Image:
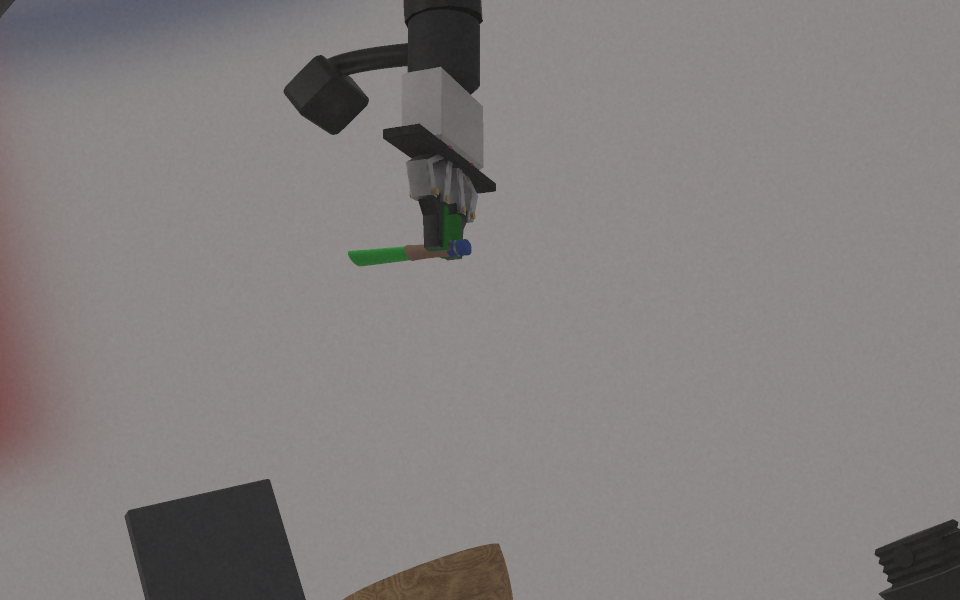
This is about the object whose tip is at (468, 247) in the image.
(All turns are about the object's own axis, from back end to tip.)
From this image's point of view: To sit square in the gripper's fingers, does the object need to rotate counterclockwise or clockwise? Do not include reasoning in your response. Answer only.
Counterclockwise
